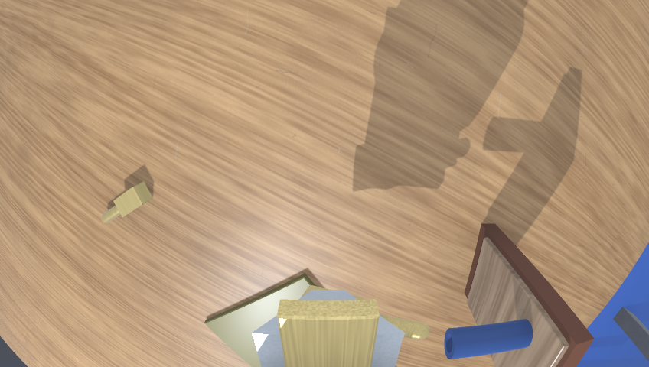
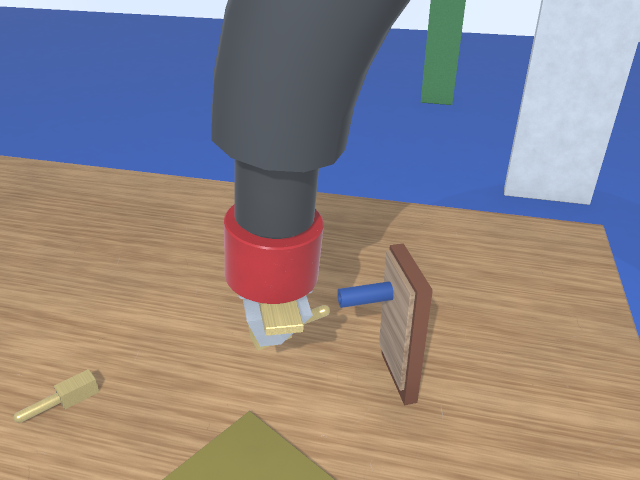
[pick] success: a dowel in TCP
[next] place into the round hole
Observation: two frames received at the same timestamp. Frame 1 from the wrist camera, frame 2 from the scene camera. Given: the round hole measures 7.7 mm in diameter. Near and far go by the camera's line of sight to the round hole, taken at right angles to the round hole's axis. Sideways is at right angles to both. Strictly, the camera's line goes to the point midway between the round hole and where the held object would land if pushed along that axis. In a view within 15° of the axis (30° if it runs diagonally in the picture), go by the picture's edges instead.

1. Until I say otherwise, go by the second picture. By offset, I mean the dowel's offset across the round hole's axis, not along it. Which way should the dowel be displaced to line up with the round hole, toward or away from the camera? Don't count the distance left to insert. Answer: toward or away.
toward
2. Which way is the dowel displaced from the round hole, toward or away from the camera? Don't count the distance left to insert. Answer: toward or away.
away
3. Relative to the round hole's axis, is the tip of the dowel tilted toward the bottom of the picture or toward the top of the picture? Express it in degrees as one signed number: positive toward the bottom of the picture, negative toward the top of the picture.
-12
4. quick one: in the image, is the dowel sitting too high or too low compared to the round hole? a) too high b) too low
b
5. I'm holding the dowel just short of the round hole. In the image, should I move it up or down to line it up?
up
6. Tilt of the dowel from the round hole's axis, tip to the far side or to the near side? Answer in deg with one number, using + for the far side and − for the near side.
-12
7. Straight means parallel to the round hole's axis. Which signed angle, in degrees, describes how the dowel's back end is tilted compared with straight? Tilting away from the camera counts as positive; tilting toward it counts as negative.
+12°
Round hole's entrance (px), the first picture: (449, 343)
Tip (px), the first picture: (429, 332)
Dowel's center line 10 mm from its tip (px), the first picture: (404, 328)
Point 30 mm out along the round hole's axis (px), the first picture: (372, 346)
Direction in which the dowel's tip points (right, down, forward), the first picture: [0.93, 0.12, -0.35]
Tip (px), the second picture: (329, 308)
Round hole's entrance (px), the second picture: (339, 298)
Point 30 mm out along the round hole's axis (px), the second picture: (294, 305)
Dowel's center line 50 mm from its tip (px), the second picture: (258, 335)
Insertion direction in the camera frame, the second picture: [0.97, -0.13, 0.18]
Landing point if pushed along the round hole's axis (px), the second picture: (339, 307)
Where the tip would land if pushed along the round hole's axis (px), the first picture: (445, 331)
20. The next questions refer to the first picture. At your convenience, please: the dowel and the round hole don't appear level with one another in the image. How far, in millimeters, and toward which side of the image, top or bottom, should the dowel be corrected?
Toward the bottom, 5.2 mm
